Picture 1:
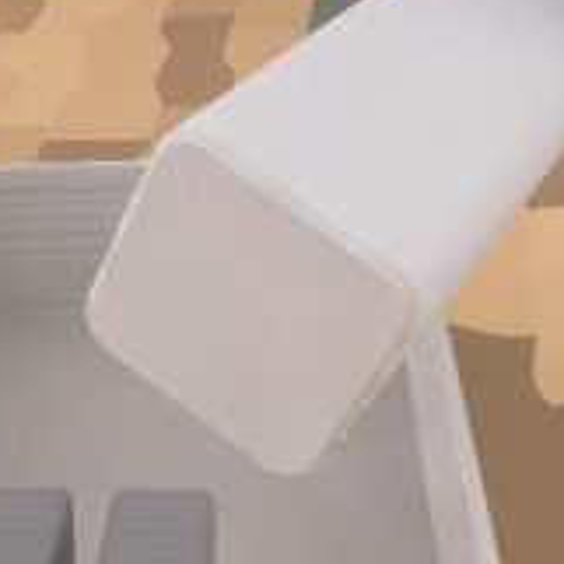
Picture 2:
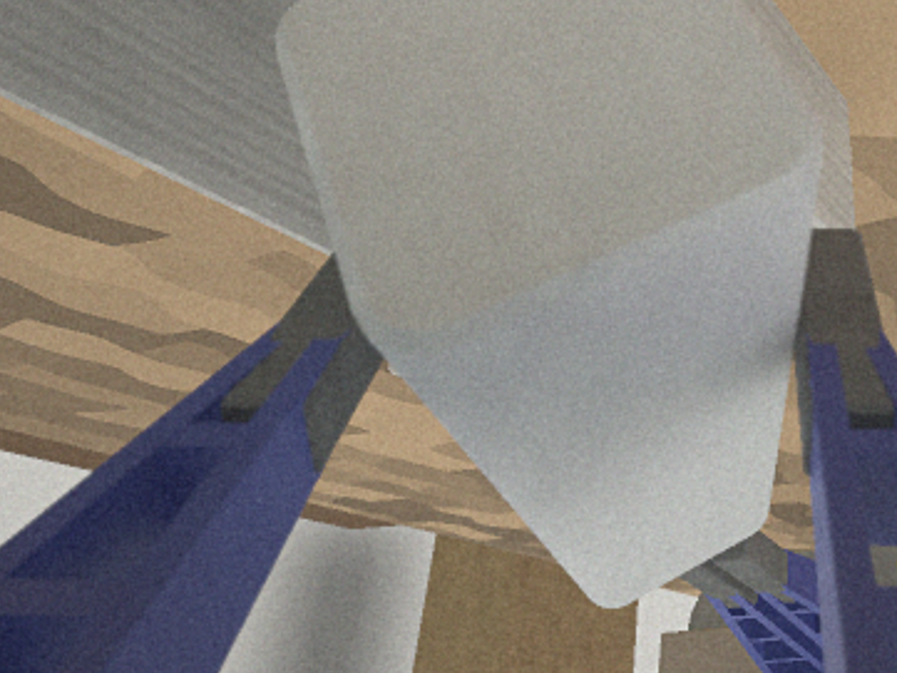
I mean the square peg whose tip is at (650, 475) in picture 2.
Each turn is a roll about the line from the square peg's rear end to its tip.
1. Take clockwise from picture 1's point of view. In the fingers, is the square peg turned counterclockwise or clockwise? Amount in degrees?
Clockwise, 28°

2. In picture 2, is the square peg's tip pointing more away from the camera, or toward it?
Away

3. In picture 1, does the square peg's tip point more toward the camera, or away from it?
Toward
